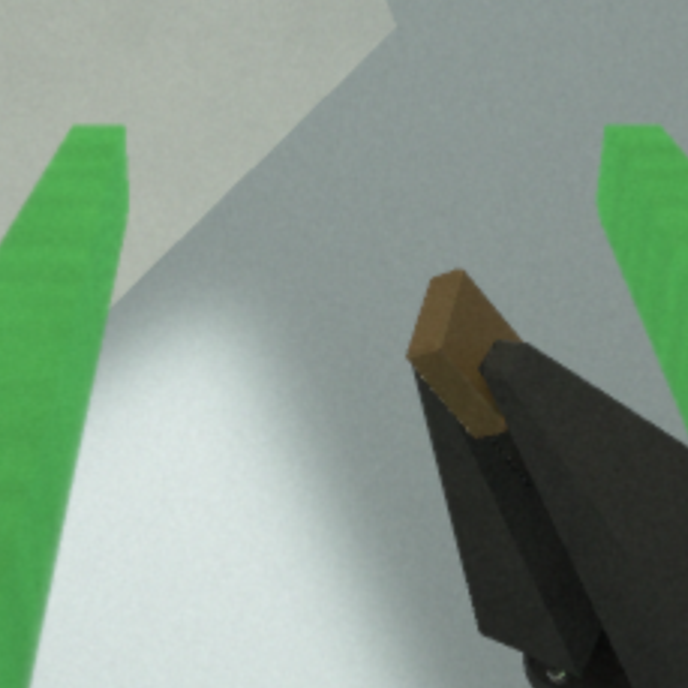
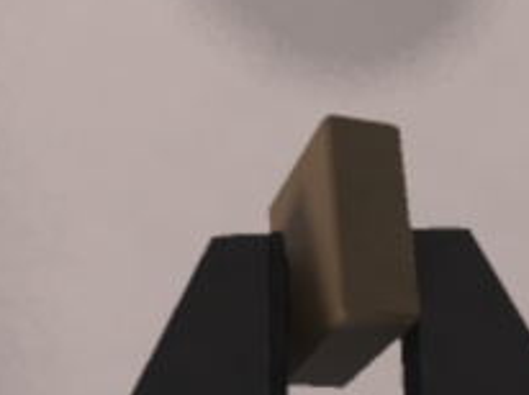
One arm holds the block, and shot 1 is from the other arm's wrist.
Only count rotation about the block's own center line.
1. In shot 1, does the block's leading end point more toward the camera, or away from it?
Toward

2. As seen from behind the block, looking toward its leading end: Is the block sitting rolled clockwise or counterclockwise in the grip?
Clockwise
